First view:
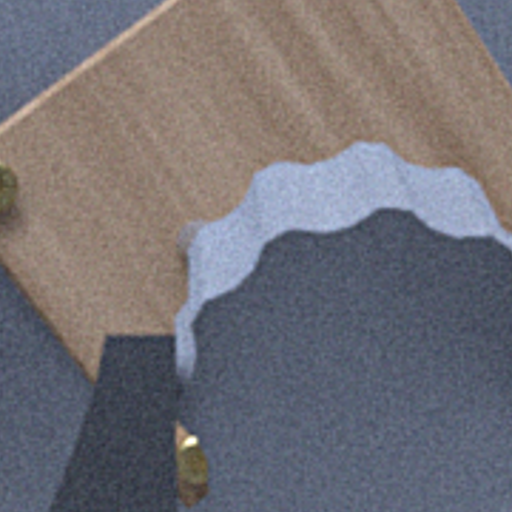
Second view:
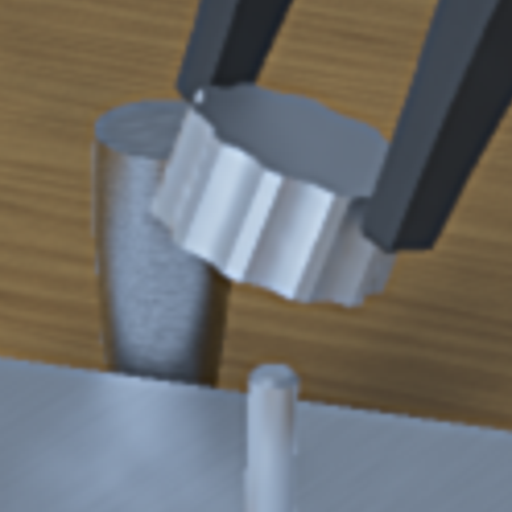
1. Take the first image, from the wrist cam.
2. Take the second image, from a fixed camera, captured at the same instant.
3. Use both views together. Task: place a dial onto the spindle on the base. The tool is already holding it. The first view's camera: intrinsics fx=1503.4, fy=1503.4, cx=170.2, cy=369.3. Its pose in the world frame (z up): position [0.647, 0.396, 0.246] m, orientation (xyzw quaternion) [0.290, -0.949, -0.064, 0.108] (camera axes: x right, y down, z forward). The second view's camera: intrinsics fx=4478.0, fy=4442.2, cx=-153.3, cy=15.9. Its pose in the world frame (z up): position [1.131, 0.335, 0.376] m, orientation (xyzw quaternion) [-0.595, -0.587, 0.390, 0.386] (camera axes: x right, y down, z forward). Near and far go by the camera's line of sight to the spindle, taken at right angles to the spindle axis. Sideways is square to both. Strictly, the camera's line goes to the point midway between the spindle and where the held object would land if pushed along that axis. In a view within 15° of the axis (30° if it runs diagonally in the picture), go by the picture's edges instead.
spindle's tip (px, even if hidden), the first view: (286, 291)
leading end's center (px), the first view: (352, 313)
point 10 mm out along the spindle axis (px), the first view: (311, 305)
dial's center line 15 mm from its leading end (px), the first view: (372, 391)
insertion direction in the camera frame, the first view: [-0.17, -0.18, 0.97]
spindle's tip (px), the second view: (274, 371)
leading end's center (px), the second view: (267, 243)
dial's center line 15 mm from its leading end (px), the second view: (307, 144)
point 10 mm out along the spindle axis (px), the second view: (276, 305)
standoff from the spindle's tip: 18.6 mm
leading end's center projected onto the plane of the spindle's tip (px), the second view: (263, 368)
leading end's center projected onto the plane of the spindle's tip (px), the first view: (301, 286)
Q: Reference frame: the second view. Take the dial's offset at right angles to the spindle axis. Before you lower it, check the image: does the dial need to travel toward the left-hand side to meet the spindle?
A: No
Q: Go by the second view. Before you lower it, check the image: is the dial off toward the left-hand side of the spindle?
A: Yes
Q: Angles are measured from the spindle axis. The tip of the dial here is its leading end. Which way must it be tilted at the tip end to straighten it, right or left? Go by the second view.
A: right
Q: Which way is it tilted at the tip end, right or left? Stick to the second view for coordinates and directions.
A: left
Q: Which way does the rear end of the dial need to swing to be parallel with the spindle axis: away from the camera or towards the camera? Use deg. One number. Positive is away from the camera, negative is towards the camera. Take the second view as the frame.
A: -4
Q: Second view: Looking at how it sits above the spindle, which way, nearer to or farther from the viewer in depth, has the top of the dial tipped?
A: Away from the viewer
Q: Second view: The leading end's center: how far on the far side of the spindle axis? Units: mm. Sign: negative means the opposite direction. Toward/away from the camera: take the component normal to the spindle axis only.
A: +0.8
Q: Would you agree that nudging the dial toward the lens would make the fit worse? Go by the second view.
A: No
